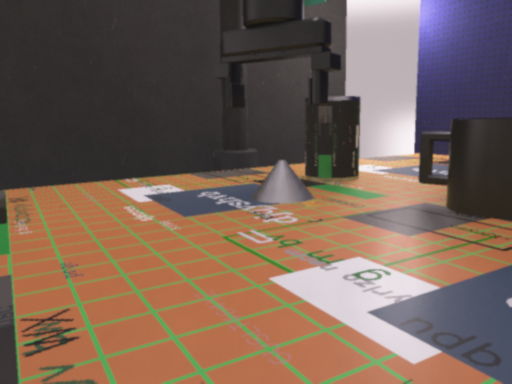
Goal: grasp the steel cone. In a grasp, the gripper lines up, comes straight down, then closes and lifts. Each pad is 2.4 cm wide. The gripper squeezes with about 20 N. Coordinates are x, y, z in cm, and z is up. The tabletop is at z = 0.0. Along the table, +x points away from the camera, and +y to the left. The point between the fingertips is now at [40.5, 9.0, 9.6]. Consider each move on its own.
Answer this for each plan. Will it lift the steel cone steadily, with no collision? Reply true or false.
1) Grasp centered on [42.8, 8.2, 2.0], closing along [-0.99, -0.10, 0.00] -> false
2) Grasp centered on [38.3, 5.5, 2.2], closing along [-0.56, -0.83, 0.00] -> false
